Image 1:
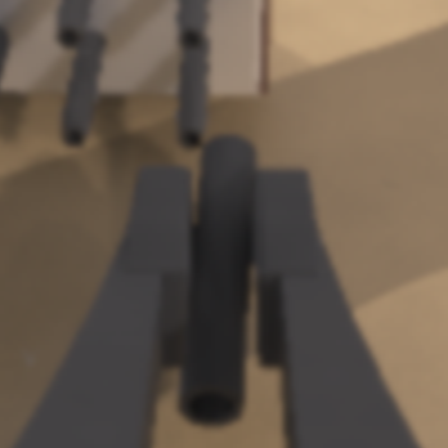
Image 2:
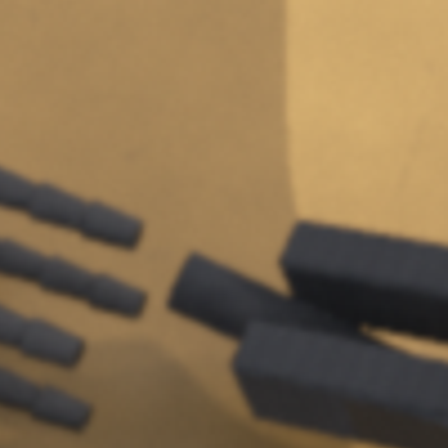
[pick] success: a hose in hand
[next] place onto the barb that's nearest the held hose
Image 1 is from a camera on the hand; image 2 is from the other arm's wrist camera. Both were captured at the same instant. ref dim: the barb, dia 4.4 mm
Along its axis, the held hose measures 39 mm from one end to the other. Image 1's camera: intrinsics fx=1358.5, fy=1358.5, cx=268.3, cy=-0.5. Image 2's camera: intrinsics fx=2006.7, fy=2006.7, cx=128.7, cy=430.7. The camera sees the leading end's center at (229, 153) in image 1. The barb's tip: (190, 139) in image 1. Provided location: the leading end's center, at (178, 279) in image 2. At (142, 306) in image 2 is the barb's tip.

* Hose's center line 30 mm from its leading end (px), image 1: (215, 341)
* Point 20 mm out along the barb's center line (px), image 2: (311, 368)
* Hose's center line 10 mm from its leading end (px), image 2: (259, 317)
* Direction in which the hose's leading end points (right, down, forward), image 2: [-0.90, -0.43, 0.10]
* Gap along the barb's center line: 2 mm
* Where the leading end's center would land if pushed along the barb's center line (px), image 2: (159, 272)
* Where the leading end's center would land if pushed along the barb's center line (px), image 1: (229, 142)

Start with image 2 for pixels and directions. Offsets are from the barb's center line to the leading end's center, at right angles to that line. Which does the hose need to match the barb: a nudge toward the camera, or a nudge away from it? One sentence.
It needs a nudge toward the camera.

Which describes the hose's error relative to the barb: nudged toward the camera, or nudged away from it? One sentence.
It's nudged away from the camera.

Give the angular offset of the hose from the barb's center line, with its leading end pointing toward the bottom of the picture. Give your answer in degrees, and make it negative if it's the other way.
-5

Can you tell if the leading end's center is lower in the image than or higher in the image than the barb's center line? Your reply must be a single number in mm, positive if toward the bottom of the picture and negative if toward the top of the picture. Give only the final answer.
-4

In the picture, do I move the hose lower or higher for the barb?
Move it lower in the picture.

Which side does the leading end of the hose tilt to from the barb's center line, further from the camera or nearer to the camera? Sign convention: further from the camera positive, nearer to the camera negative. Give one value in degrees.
-5

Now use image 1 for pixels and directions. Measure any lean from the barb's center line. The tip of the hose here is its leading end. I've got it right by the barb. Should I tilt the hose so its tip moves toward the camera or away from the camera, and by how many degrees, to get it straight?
Tip away from the camera, 7°

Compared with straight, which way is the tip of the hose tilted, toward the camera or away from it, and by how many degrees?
Toward the camera, 7°
